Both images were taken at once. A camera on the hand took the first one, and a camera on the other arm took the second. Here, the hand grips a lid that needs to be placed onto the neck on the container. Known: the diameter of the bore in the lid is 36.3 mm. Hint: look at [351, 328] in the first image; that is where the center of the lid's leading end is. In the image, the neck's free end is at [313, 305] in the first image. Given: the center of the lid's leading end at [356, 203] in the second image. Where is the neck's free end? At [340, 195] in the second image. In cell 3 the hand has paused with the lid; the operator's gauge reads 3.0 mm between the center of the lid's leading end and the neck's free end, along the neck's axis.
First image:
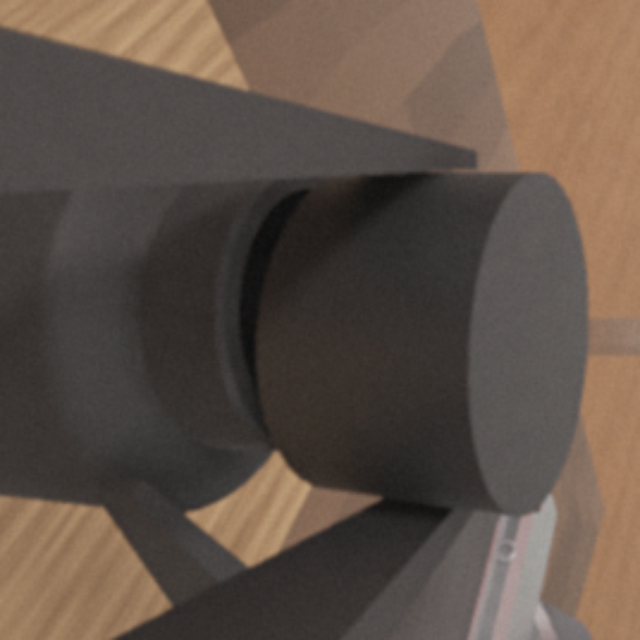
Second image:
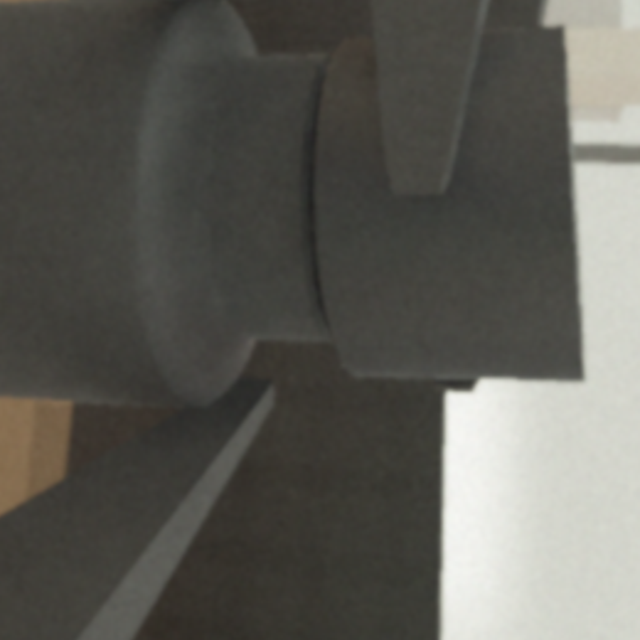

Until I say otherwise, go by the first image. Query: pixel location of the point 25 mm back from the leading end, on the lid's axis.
[538, 340]
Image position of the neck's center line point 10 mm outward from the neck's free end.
[385, 306]
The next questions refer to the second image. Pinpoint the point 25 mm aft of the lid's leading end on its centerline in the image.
[575, 199]
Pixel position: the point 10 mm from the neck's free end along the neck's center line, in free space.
[420, 196]
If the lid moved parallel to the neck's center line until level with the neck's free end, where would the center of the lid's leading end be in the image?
[332, 203]
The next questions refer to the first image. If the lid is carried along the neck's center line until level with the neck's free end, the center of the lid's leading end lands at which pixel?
[331, 327]
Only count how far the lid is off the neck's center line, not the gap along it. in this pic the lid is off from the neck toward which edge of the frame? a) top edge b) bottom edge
b
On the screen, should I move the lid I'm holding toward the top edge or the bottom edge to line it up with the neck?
top
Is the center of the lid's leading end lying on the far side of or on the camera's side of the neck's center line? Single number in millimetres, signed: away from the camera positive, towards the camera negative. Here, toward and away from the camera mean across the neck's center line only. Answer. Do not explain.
4
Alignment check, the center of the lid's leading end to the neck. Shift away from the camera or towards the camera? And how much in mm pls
Towards, 4 mm
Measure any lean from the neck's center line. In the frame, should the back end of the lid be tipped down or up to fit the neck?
up
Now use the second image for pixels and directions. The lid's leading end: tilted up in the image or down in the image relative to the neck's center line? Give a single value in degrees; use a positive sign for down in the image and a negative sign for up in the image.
1.4
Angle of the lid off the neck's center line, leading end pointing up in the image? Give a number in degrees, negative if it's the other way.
-1.4
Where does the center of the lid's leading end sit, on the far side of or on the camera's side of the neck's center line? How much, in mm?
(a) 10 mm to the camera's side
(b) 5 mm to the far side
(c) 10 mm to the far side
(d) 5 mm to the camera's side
d
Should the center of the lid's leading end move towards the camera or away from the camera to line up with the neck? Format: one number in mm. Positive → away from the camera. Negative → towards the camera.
5
